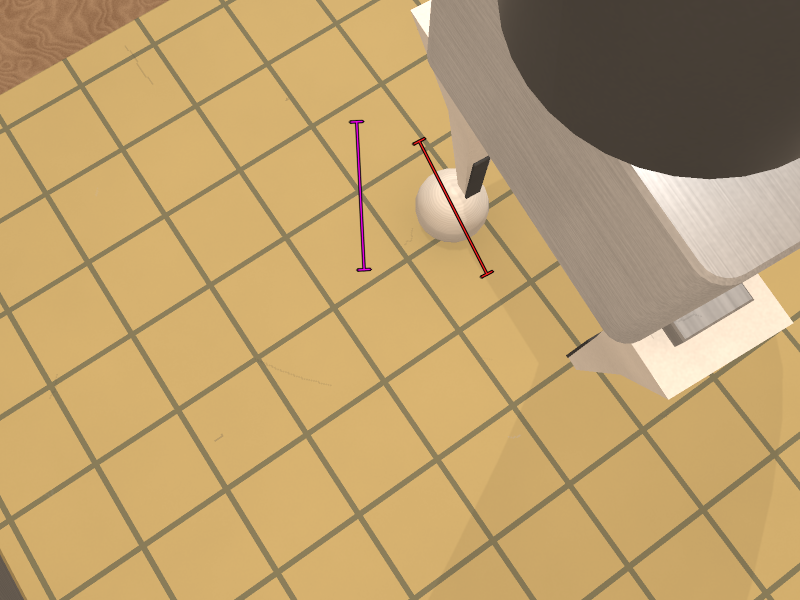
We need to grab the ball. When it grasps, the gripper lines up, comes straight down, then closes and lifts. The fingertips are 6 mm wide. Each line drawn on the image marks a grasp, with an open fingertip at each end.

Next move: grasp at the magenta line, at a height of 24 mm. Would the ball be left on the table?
Yes.
